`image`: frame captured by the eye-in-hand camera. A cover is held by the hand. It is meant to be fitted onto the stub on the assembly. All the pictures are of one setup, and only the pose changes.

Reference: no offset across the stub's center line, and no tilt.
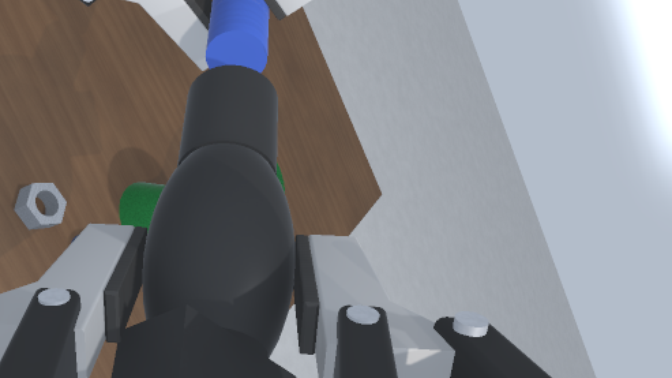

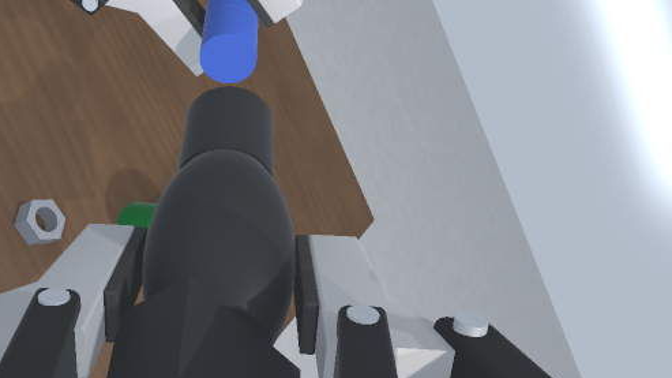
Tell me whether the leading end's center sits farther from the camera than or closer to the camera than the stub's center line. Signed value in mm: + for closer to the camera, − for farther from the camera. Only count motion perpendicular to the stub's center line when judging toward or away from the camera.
0.3
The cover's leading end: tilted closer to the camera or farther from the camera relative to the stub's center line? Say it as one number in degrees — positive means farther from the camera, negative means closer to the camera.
6
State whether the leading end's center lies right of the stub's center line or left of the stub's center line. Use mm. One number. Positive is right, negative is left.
1.9
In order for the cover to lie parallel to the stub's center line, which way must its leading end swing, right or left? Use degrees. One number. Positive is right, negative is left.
0
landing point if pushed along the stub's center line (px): (234, 59)
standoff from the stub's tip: 27.9 mm

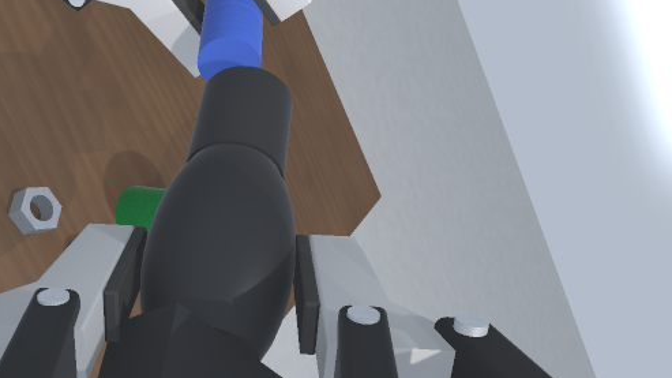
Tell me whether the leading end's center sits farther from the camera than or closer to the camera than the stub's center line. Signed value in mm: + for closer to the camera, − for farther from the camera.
-1.6
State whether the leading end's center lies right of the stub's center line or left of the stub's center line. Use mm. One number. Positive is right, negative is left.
5.1
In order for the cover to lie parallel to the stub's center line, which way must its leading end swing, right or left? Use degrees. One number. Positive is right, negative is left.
-4
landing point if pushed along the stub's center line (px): (248, 71)
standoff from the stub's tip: 11.7 mm

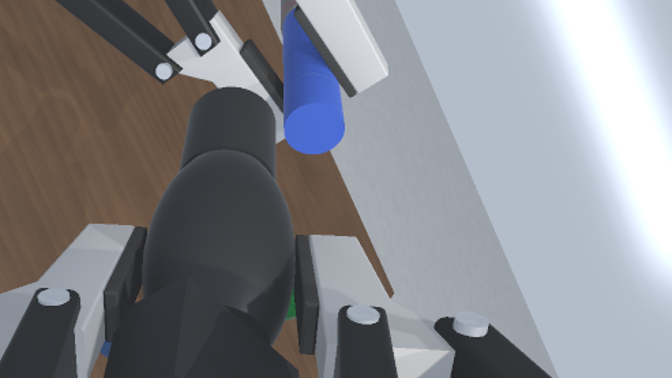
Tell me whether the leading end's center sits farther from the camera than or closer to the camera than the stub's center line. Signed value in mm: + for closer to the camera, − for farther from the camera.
6.8
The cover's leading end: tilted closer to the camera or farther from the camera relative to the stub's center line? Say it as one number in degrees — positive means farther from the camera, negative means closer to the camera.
0
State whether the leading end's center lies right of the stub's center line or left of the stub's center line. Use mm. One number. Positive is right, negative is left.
-20.9
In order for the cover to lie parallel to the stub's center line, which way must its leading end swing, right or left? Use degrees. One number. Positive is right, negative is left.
0
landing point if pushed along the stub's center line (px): (233, 107)
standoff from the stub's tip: 7.9 mm

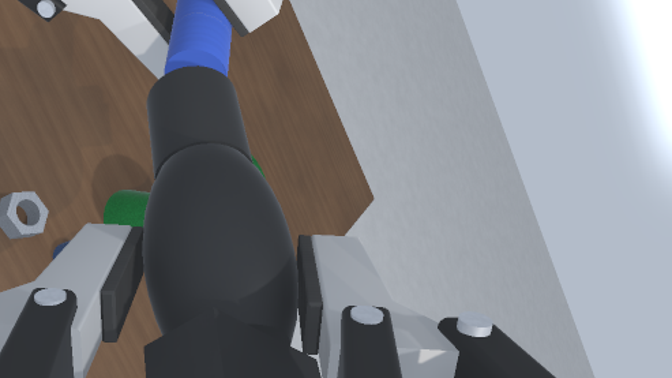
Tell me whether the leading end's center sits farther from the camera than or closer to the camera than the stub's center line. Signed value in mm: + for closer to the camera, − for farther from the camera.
0.2
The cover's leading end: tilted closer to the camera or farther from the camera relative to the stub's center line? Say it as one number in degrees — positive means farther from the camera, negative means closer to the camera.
2
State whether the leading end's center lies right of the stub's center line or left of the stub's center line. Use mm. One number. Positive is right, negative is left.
0.0
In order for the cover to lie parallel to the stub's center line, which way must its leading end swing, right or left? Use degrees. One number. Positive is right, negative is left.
12
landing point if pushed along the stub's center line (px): (195, 75)
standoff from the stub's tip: 10.0 mm
